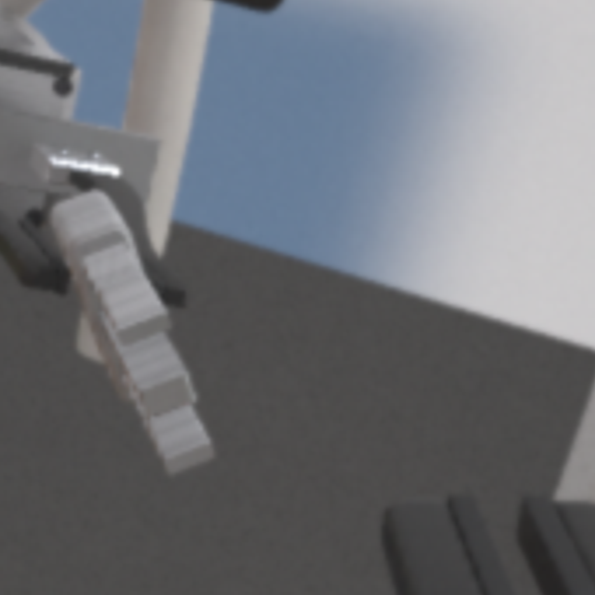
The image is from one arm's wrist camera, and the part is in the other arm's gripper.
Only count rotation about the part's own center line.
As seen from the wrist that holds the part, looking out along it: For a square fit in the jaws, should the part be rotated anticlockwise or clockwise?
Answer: anticlockwise

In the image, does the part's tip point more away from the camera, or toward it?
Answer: toward
